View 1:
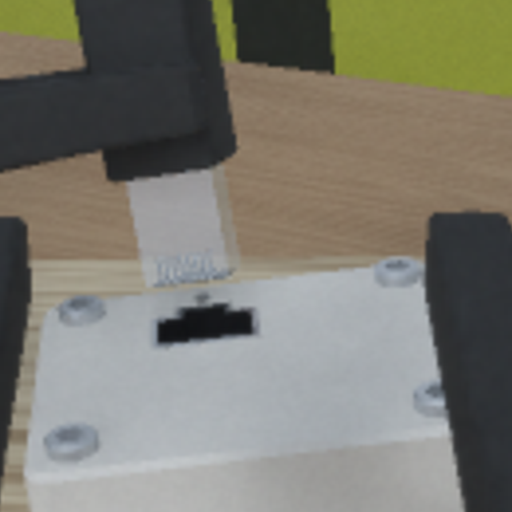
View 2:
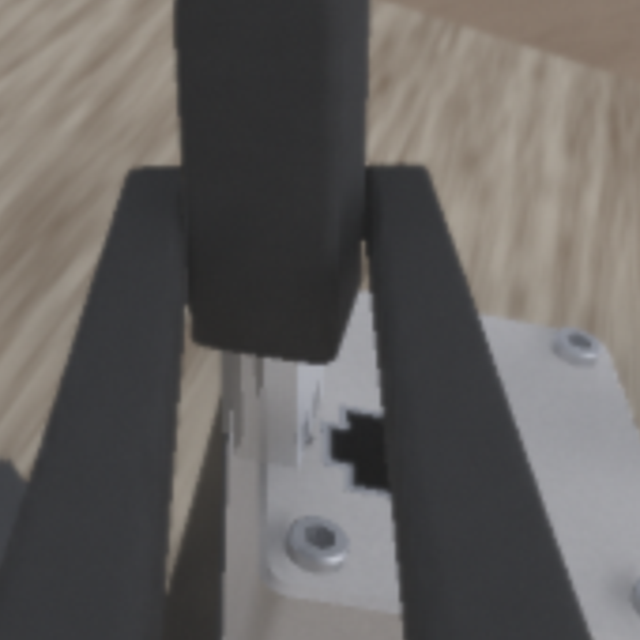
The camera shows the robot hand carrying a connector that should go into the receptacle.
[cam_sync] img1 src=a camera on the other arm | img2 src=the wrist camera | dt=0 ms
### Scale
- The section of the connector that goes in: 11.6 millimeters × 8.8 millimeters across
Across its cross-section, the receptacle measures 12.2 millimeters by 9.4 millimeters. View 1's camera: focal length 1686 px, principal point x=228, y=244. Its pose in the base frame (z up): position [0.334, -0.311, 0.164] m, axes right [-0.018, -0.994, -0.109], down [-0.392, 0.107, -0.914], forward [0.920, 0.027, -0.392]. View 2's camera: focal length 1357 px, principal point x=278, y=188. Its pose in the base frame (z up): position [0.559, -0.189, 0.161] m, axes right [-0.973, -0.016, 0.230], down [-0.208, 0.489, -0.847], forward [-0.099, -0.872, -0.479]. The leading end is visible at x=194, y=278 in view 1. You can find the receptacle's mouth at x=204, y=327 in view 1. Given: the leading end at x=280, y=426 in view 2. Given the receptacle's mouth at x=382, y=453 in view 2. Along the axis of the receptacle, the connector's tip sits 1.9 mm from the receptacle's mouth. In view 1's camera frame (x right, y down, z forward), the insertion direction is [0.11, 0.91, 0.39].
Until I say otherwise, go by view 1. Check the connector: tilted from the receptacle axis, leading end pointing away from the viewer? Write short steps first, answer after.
If it were straight, the connector would be seen about 66° from end-on
It's seen about 80° from end-on
Its upper end leans 80 - 66 = 14° away from the viewer, so its leading end points toward the viewer
=> no
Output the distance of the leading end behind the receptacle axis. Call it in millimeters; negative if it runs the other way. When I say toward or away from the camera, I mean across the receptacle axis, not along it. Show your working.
View 1: leading end at x=194, y=278, receptacle at x=204, y=327
View 2: leading end at x=280, y=426, receptacle at x=382, y=453
Let g be the gap along the axis, d the offset away from view 1's camera, and s the offset to the right in view 1
s ≈ -0.6 mm
In view 1 it looks 6.7 mm out along the axis: 0.9 g + 0.44 d = 6.7
In view 2 it looks -10.8 mm across the axis (right is positive): -0.95 d - 0.31 s = -10.8
Solving: g = 1.8 mm, d = 11.6 mm
=> 11.6
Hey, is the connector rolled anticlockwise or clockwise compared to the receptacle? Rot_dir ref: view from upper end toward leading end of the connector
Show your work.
Across its leading end, its midline runs from x=153, y=283 to x=235, y=272
Matched to the receptacle, that would run from x=151, y=285 to x=237, y=270
So it's rolled about 14° clockwise
=> clockwise
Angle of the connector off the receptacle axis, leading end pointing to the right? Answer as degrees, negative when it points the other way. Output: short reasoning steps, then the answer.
Leading end at x=194, y=278
30 mm back along its center line: x=153, y=55
If it were straight, that would be at x=166, y=63
The difference has a component of 12.0 px to the left
At about 7.78 px/mm, that's 12.0 / 7.78 = 1.5 mm
Its upper end leans asin(1.5 / 30) = 3° that way, so its leading end points to the right
=> 3
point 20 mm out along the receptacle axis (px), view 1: x=186, y=182
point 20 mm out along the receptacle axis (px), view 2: x=435, y=300
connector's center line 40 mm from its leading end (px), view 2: x=276, y=87
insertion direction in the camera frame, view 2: [-0.23, 0.85, 0.48]
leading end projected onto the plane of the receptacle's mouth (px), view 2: x=276, y=439
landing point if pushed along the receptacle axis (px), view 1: x=195, y=290
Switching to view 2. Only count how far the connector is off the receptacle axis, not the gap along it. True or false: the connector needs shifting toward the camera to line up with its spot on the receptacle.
False
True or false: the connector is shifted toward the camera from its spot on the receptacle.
True
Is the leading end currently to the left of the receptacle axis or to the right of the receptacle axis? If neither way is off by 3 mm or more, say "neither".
left
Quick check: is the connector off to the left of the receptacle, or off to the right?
It's off to the left.
